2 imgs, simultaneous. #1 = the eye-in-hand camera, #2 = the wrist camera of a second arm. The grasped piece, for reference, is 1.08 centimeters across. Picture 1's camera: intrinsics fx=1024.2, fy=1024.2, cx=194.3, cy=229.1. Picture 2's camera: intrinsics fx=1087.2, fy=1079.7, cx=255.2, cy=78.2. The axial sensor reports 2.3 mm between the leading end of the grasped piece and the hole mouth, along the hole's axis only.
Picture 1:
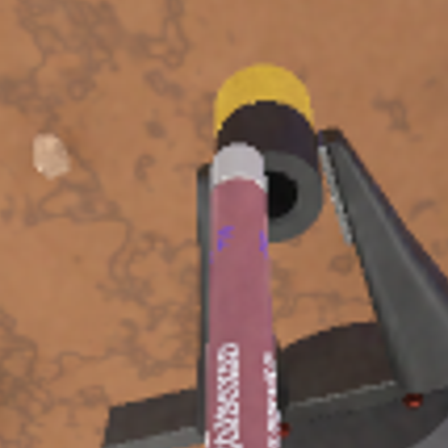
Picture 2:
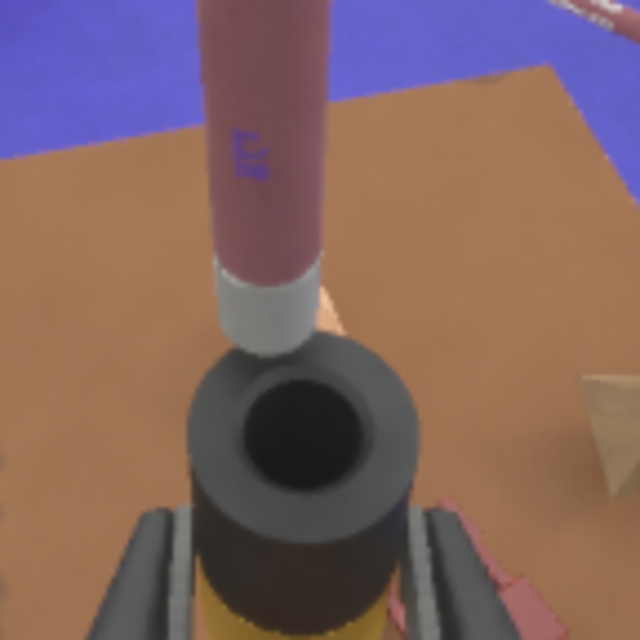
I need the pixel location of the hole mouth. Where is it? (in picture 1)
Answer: x=269, y=199
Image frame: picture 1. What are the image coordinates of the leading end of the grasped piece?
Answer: x=238, y=163
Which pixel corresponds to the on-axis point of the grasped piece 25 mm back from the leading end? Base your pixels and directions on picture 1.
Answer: x=239, y=234
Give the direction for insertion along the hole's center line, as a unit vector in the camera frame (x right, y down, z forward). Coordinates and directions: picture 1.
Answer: [0.02, -0.57, 0.82]
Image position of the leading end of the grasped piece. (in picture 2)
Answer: x=268, y=316
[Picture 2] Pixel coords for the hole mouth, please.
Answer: x=303, y=427
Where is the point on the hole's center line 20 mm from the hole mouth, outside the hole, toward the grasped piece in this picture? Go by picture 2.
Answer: x=310, y=313
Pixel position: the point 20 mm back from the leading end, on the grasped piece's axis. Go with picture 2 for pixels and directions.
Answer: x=266, y=198
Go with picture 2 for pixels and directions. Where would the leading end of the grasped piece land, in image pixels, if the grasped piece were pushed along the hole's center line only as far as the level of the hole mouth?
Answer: x=268, y=327
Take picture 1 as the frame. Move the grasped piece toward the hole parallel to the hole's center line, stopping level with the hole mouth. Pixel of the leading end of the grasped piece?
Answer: x=238, y=158
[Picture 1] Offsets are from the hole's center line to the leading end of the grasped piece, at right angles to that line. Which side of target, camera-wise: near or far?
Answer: Near.
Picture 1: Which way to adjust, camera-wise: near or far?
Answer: Far.
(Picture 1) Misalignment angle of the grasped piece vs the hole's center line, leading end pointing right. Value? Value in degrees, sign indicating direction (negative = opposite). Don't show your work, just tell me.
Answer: 1
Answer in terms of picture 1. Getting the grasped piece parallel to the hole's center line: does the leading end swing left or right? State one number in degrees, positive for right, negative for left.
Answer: -1
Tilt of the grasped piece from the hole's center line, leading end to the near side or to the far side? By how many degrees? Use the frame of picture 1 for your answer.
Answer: 1 degree to the near side
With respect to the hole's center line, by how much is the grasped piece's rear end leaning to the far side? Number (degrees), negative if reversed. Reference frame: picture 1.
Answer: 1
